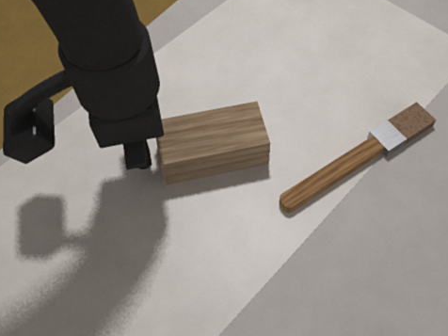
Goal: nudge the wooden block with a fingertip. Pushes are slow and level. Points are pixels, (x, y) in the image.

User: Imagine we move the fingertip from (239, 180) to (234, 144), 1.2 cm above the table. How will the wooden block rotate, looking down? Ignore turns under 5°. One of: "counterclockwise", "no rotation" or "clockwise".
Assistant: counterclockwise
